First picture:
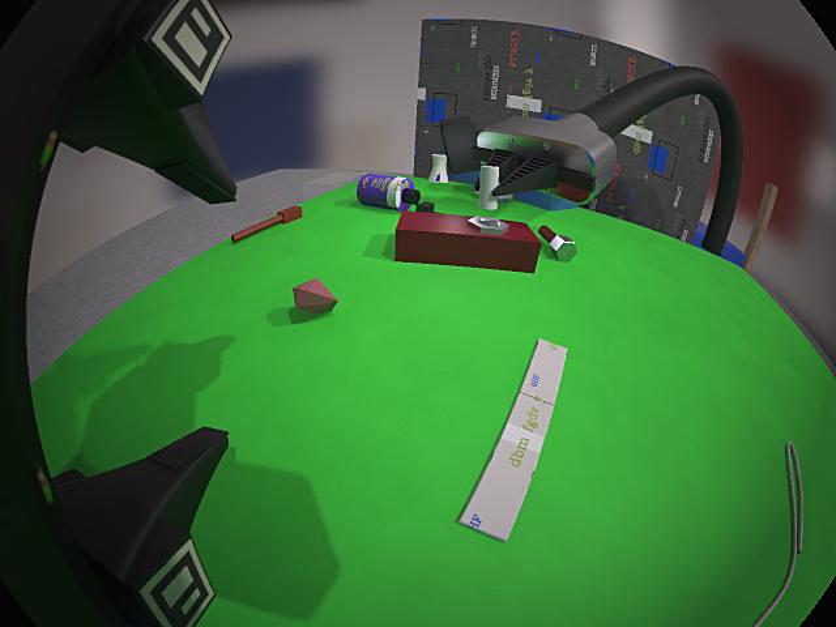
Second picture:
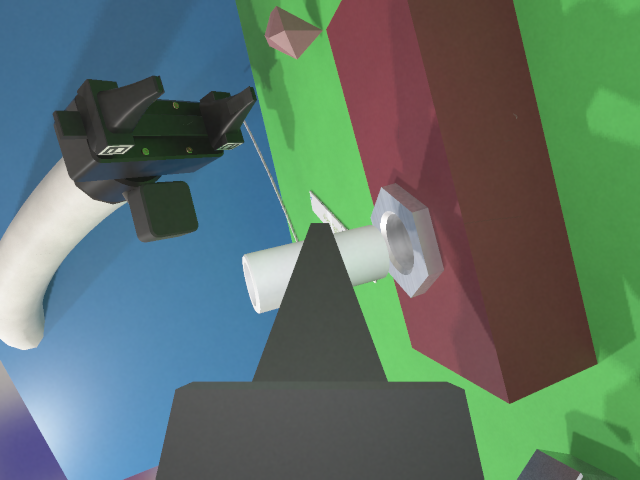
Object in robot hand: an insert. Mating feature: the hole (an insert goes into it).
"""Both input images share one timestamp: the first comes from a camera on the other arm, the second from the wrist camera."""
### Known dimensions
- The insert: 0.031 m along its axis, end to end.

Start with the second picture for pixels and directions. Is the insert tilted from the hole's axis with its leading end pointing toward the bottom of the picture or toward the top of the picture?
down
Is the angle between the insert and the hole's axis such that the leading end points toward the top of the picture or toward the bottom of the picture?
down
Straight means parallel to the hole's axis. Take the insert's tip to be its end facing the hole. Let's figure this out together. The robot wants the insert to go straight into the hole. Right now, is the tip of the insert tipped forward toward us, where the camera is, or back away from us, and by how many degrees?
Back away from us, 5 degrees.
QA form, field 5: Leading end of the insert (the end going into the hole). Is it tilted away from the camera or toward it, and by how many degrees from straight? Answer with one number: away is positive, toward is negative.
5°
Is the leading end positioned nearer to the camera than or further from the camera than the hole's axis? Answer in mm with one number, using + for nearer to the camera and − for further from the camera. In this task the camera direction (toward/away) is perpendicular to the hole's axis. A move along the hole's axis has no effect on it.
7.6
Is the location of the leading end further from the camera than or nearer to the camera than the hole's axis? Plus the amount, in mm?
nearer, 7.6 mm
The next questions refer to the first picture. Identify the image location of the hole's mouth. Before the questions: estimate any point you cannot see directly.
[488, 222]
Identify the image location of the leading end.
[487, 207]
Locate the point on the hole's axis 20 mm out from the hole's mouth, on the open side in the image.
[492, 195]
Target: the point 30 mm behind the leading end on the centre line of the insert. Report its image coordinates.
[489, 167]
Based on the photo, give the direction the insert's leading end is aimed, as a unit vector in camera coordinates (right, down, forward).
[0.01, 0.86, 0.51]
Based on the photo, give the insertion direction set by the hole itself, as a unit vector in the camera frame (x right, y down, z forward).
[-0.05, 0.81, 0.58]
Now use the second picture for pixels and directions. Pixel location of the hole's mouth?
[396, 243]
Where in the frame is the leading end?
[375, 251]
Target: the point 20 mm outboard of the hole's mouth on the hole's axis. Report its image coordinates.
[325, 265]
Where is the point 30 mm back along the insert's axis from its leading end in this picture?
[252, 283]
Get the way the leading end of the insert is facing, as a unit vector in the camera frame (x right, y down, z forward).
[0.93, -0.22, 0.31]
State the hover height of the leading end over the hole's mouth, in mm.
9.0 mm
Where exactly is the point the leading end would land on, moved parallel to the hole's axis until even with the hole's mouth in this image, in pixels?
[408, 241]
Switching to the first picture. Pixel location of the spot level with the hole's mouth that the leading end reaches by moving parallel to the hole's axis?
[486, 219]
